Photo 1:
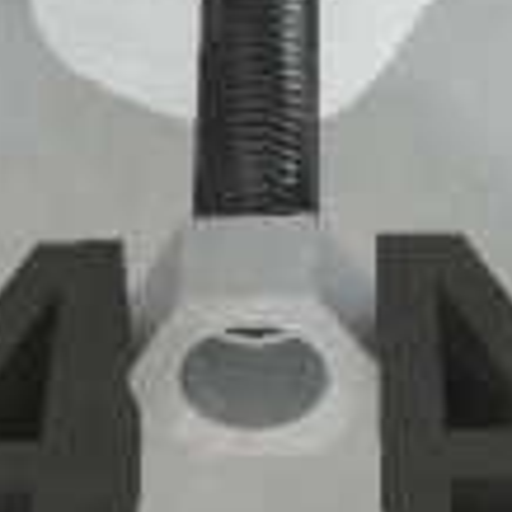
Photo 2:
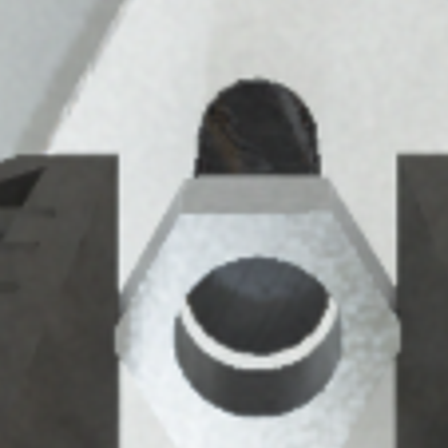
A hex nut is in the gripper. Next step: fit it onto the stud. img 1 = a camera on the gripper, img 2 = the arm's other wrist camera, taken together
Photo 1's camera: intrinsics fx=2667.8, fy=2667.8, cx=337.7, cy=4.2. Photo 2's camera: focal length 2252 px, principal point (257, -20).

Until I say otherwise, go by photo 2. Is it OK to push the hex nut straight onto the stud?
Yes. It's lined up and straight, so guide it straight on.
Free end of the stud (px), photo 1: (255, 293)
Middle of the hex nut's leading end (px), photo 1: (254, 293)
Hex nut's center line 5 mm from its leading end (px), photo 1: (253, 355)
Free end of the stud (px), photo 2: (258, 288)
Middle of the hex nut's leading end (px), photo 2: (258, 292)
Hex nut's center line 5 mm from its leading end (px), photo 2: (258, 325)
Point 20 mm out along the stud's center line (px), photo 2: (258, 437)
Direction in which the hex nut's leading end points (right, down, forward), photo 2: [0.00, -0.20, 0.98]
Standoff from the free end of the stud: 0 mm
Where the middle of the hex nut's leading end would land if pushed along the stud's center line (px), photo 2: (258, 291)
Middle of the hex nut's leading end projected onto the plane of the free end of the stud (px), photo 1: (254, 291)
